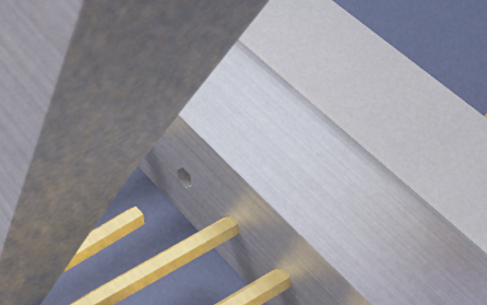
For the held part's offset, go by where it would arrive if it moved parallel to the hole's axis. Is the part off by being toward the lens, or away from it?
Toward the lens, 1 mm.
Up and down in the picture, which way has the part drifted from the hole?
Down
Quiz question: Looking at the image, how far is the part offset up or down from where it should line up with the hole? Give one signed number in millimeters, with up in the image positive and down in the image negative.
-2 mm
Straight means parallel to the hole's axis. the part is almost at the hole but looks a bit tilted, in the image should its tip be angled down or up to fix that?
its tip should be angled down.
